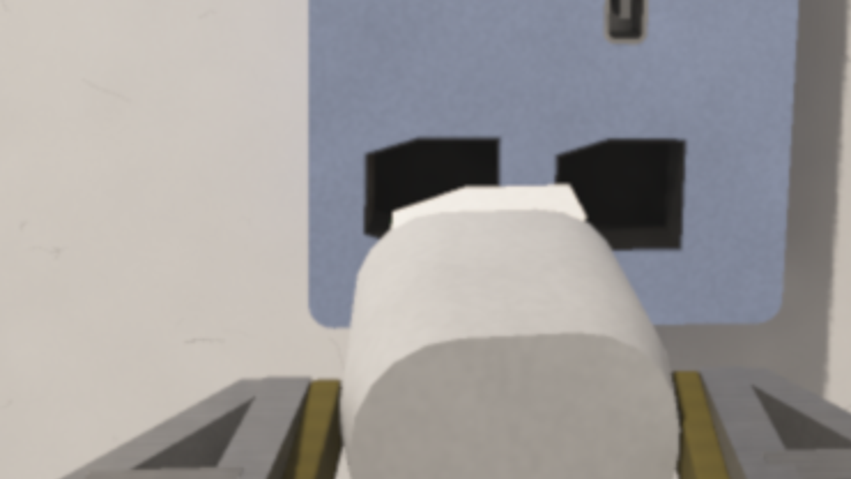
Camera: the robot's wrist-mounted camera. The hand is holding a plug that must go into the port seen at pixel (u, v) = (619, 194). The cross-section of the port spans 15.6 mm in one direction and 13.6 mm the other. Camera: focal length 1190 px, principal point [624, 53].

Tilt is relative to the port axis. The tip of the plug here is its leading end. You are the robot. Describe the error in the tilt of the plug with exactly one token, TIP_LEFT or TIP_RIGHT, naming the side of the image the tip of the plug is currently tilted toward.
TIP_LEFT
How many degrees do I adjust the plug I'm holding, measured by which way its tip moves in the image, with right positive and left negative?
2.6°
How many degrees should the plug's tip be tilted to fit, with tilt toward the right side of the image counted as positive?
2.6°
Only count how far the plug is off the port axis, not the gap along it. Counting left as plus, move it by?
-17.6 mm
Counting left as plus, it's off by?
17.6 mm
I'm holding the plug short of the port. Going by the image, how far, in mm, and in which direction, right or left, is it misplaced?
17.6 mm, left
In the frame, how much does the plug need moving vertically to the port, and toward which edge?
6.4 mm, toward the bottom edge
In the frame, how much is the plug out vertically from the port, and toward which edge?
6.4 mm, toward the top edge
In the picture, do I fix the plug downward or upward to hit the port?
Fix it downward in the picture.
